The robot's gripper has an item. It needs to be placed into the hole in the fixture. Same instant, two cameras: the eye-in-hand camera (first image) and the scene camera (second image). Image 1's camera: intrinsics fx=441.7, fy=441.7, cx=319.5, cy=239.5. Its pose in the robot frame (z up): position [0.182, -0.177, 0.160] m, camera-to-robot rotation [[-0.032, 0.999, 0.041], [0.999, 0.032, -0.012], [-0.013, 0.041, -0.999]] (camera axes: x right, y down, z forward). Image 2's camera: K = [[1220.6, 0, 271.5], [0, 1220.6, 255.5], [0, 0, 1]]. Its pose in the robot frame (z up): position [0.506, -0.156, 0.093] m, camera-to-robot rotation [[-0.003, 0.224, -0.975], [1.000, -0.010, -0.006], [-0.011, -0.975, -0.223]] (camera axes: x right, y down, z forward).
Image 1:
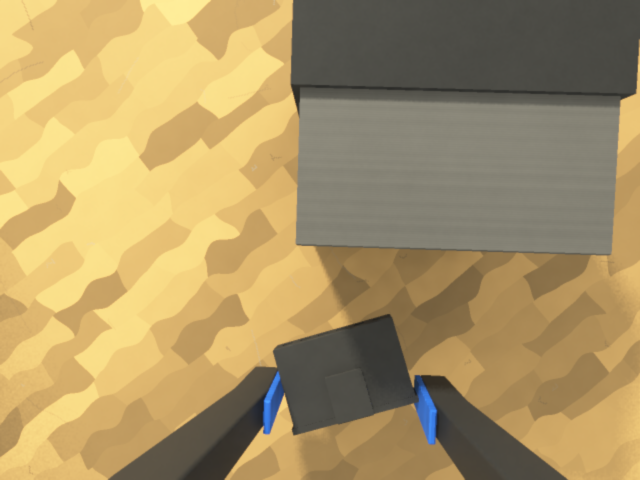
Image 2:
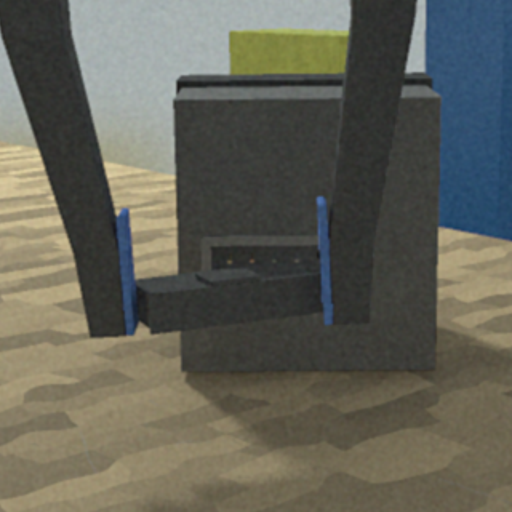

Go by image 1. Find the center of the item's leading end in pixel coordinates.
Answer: (332, 331)
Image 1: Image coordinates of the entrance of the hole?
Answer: (395, 245)
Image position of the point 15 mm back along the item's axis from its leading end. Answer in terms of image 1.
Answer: (345, 376)
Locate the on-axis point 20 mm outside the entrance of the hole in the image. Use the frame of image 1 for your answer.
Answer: (392, 307)
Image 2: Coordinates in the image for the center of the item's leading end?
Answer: (207, 287)
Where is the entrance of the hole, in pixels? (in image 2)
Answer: (285, 262)
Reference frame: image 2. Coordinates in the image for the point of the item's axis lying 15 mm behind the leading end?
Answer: (224, 296)
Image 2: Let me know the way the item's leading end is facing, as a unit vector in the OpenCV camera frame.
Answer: [-0.30, -0.11, 0.95]
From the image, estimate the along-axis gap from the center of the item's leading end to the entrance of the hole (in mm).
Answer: 28
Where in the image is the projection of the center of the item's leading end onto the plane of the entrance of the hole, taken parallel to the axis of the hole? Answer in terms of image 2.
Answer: (213, 261)
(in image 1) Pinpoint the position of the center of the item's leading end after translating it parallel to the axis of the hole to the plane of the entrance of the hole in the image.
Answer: (335, 243)
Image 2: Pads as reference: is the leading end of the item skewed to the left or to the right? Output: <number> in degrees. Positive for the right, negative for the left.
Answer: -18
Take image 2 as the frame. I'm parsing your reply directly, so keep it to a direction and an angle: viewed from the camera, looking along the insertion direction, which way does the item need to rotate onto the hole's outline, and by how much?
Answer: clockwise 3°
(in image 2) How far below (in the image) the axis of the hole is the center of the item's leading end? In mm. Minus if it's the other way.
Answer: 0
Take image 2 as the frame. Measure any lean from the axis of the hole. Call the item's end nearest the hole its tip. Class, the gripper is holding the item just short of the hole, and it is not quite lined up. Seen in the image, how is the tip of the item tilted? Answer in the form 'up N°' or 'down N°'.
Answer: down 6°
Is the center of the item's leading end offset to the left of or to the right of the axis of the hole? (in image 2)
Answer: left
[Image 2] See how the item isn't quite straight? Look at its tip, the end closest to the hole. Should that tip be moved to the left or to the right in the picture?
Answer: Right
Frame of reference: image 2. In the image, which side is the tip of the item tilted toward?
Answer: Left
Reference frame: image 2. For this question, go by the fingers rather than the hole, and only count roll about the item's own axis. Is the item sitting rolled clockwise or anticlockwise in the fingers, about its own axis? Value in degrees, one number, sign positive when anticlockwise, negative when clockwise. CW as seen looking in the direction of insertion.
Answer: 1
